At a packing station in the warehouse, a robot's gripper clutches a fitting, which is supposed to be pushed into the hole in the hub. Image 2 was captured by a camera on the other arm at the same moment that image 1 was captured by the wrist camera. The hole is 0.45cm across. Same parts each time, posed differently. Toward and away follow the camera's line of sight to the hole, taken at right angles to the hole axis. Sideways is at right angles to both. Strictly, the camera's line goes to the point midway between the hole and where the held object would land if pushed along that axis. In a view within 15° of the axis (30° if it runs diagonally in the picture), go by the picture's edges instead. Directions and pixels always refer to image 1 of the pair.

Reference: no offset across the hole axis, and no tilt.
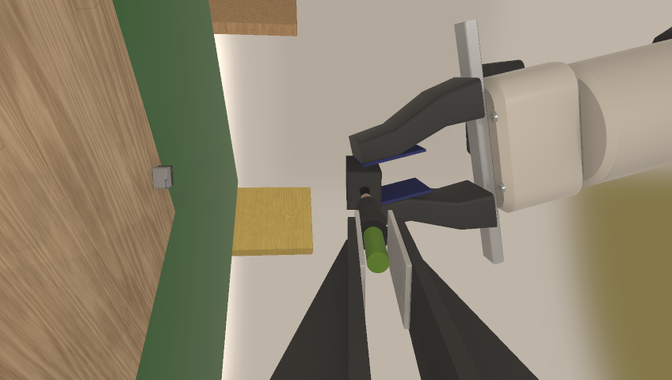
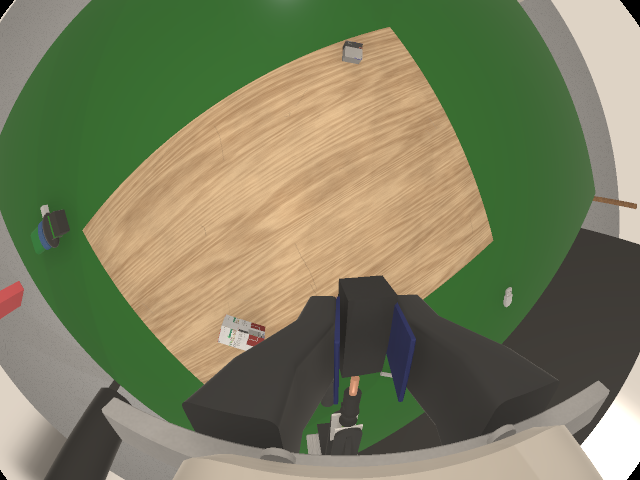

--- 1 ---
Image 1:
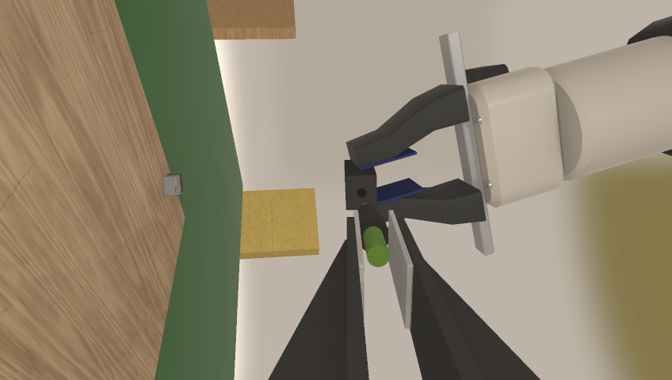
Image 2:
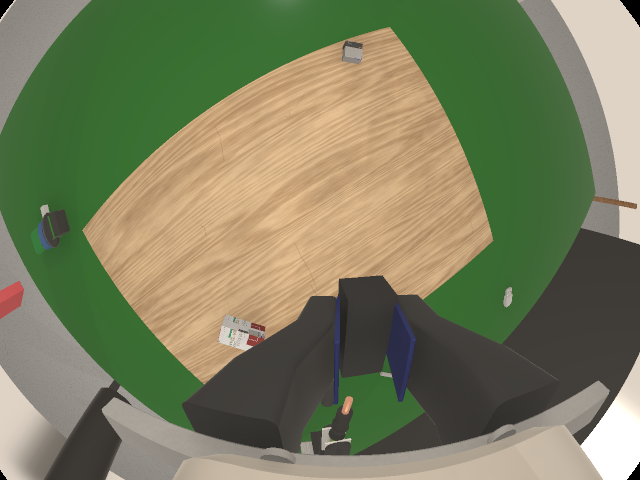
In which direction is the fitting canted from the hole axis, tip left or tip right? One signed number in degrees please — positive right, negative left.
-1

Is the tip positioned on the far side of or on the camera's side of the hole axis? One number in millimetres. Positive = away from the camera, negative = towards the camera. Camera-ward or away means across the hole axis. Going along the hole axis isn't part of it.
-1.3

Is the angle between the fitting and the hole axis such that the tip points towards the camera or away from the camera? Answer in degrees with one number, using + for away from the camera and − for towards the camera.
6
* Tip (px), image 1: [365, 207]
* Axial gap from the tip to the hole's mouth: 27.2 mm

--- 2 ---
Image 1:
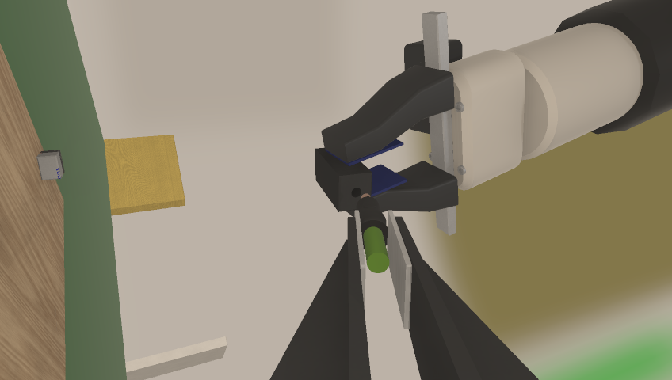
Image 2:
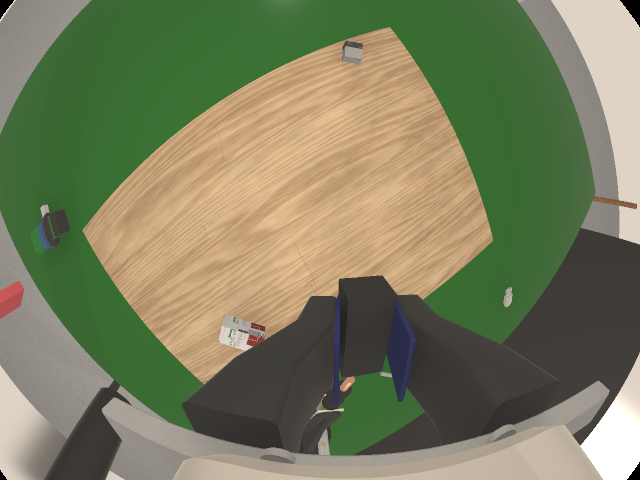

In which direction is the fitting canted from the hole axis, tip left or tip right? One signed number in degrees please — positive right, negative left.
9

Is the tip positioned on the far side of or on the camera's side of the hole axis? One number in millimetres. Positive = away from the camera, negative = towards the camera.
-1.4

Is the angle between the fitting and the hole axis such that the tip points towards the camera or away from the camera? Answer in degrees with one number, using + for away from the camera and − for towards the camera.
18
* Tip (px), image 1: [365, 198]
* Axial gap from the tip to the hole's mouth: 10.4 mm

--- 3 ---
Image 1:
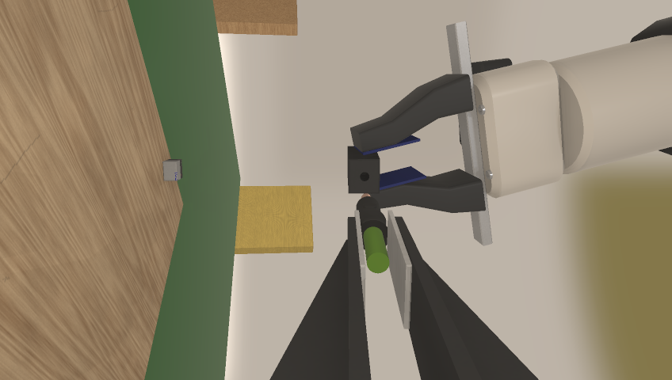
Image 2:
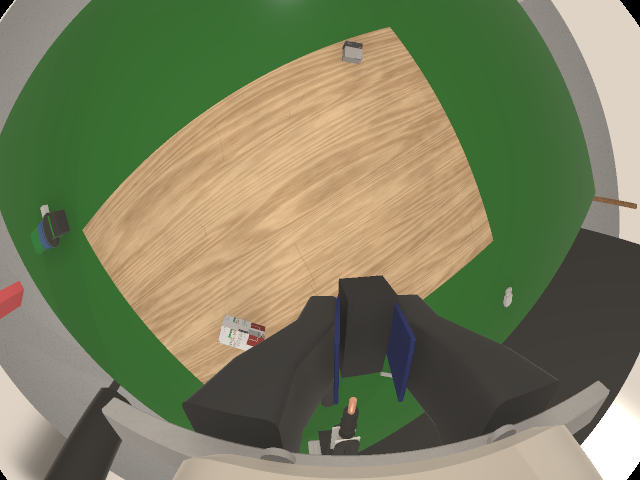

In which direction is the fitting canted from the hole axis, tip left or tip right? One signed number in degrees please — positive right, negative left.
0

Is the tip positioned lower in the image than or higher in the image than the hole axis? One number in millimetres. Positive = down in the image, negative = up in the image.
1.3

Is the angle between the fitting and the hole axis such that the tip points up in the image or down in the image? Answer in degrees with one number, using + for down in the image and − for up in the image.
0
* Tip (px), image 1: [365, 197]
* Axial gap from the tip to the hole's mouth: 30.9 mm
